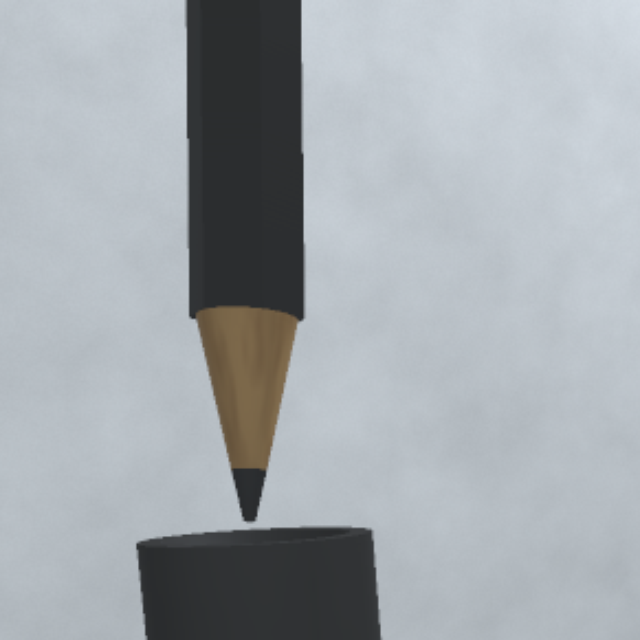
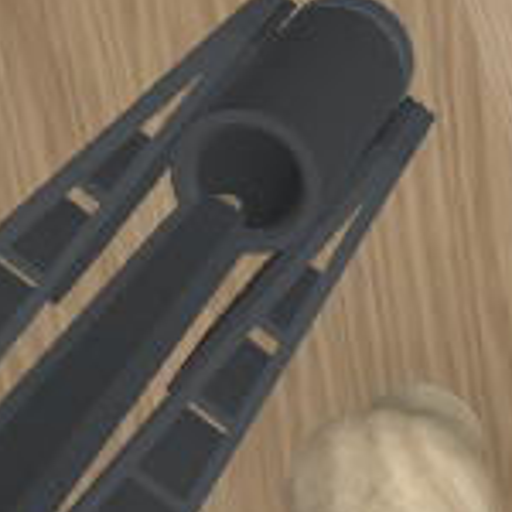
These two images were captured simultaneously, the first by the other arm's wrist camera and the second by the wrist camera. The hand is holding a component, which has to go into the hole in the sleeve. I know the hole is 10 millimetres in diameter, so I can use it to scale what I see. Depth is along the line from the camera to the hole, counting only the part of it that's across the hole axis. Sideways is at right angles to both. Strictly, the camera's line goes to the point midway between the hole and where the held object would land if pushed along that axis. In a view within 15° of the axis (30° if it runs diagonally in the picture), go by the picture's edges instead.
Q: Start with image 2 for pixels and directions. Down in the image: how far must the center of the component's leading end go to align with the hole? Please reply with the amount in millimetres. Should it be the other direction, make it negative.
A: -1.1
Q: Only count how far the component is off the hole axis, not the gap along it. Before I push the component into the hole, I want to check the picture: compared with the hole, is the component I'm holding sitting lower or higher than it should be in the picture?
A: lower
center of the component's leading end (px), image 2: (235, 197)
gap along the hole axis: 1.1 mm
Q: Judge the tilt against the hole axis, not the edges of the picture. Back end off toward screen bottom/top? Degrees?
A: Toward screen top, 8°
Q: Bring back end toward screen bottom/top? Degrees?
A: Toward screen bottom, 8°
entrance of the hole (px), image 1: (257, 536)
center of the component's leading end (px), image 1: (249, 521)
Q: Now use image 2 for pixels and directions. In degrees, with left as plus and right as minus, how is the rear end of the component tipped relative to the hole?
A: -7°
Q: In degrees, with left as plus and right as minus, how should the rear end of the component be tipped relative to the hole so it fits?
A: +7°
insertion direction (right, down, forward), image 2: [0.13, -0.42, 0.90]
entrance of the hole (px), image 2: (245, 182)
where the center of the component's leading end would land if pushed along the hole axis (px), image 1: (251, 538)
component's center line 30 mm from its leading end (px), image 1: (244, 65)
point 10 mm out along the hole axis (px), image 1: (243, 382)
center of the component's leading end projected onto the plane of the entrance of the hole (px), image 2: (238, 193)
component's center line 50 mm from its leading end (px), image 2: (114, 348)
